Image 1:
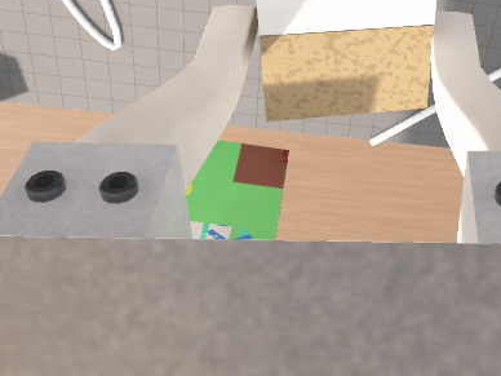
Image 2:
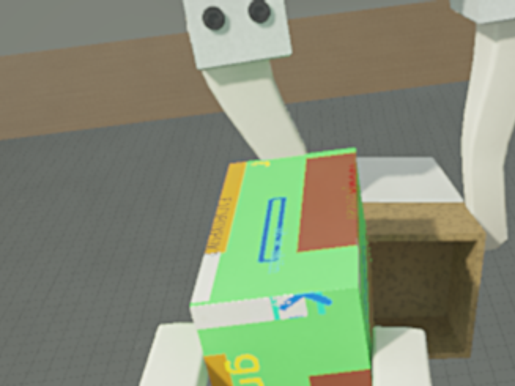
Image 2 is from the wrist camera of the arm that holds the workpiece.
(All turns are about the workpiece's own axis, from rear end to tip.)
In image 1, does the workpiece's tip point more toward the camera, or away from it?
toward
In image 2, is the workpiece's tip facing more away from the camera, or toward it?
away
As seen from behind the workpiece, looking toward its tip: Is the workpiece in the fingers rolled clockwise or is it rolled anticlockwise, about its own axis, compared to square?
anticlockwise
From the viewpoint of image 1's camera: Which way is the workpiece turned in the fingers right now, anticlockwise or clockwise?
clockwise
